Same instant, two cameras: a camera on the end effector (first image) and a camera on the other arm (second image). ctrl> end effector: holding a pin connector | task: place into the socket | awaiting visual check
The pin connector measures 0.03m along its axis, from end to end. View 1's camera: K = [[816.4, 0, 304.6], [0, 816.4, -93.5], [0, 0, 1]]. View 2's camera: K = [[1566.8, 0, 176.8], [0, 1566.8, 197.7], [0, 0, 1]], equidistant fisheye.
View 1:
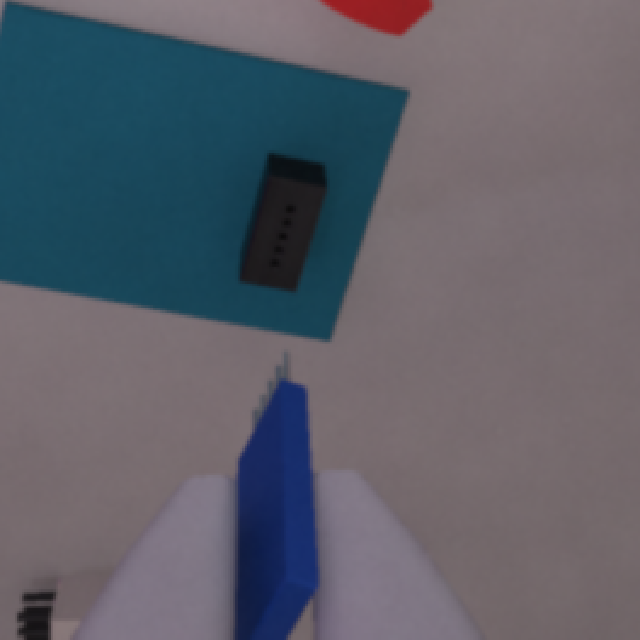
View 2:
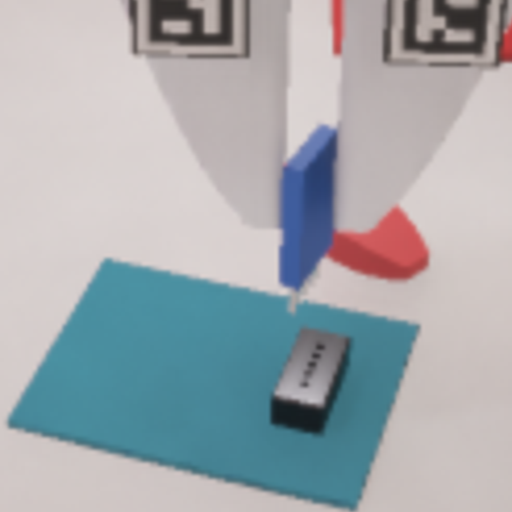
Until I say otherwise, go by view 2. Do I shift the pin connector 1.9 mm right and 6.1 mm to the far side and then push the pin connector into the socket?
No. Twist the pin connector 10° counterclockwise, as seen from its rear end. Then make that move, and slide it straight in.

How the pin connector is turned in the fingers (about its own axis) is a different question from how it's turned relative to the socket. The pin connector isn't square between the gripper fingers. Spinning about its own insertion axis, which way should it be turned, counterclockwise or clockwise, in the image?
counterclockwise

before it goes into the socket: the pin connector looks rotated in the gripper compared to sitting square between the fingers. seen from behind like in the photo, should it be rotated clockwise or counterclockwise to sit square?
counterclockwise
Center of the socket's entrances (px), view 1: (282, 237)
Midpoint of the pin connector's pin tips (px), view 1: (271, 382)
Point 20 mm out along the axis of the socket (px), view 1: (285, 332)
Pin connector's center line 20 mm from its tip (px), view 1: (272, 530)
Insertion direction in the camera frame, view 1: [-0.05, -0.25, 0.97]
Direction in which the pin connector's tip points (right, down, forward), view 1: [-0.05, -0.25, 0.97]
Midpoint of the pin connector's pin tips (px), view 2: (305, 293)
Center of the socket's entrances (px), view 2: (312, 365)
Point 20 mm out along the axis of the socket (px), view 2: (317, 280)
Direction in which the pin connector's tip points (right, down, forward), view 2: [0.02, 0.80, 0.61]
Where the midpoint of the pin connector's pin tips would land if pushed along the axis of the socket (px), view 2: (300, 388)
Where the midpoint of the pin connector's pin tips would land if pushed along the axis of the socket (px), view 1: (270, 270)
